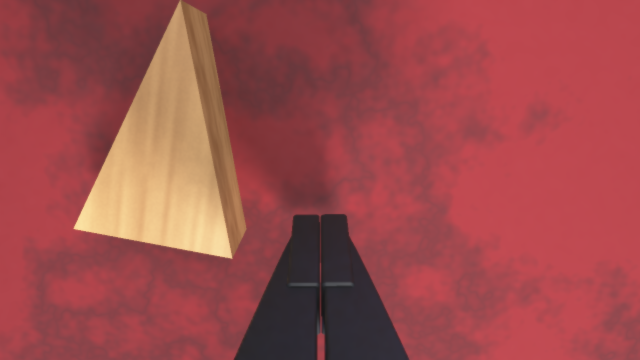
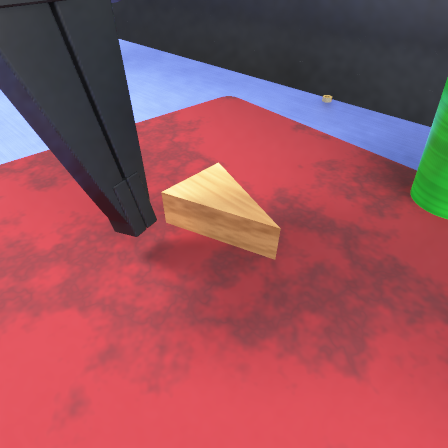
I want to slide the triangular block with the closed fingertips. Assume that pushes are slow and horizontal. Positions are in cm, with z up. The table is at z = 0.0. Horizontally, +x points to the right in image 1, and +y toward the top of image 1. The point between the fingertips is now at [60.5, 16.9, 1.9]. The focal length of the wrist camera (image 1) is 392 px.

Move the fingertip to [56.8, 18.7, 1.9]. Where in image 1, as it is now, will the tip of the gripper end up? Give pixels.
[196, 181]

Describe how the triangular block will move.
It slides, and turns clockwise by about 10° (seen from above).
